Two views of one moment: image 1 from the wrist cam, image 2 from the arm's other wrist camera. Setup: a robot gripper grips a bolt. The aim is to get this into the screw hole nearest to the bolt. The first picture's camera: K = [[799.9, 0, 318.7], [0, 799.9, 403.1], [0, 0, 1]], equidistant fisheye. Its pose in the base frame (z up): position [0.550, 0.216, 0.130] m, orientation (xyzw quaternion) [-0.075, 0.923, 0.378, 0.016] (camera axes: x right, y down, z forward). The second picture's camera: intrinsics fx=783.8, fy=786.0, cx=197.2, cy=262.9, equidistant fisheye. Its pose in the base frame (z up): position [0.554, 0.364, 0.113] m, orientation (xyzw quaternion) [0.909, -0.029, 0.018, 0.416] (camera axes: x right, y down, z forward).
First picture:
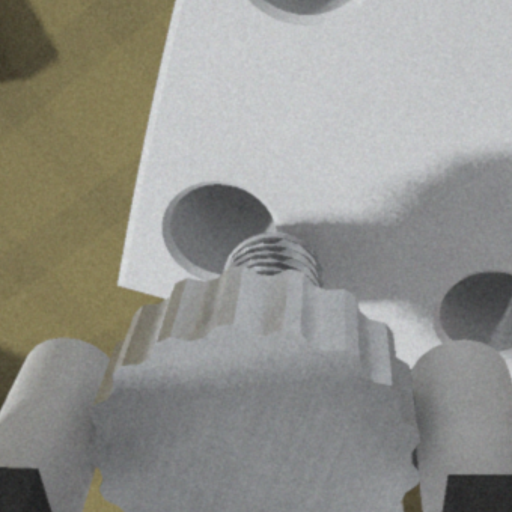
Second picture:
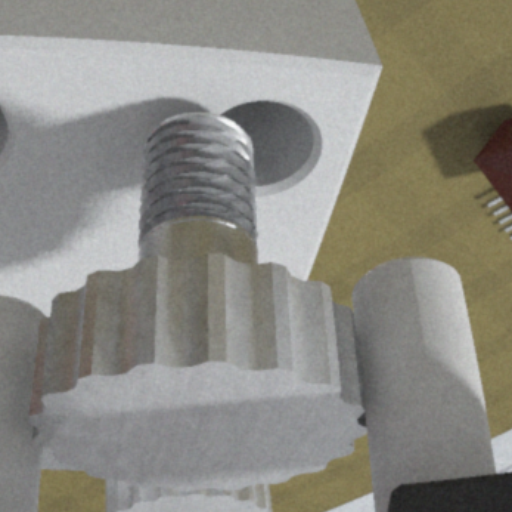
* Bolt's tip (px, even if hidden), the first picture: (274, 274)
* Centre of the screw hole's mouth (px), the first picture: (221, 234)
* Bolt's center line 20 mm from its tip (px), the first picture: (265, 345)
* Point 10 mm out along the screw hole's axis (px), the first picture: (209, 270)
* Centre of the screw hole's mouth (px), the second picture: (258, 150)
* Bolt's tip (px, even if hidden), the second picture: (198, 148)
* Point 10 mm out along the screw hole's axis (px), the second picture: (266, 196)
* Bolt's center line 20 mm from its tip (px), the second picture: (198, 262)
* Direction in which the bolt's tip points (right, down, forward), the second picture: [0.00, -0.82, 0.57]
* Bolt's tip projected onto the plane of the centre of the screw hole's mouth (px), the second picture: (196, 134)
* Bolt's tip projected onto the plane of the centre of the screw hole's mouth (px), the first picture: (276, 263)
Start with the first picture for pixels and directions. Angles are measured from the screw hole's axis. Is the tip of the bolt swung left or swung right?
It's swung left.
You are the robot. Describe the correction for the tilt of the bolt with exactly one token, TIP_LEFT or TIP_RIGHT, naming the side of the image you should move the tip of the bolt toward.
TIP_RIGHT
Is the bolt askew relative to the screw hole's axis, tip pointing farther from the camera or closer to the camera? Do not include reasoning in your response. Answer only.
Farther
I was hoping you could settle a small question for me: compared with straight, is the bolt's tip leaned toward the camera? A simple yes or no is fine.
No
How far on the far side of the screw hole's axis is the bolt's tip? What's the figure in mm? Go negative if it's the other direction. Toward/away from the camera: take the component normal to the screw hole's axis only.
2.5
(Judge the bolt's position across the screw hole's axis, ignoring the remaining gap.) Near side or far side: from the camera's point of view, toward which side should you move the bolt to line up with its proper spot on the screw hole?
Near side
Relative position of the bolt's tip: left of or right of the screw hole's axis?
Right
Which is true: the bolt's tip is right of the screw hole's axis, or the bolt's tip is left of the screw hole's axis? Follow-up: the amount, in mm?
9.7 mm right
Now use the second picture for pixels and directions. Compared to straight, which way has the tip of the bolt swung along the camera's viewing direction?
Toward the camera
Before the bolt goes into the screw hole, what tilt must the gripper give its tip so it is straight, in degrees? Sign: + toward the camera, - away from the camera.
-6°
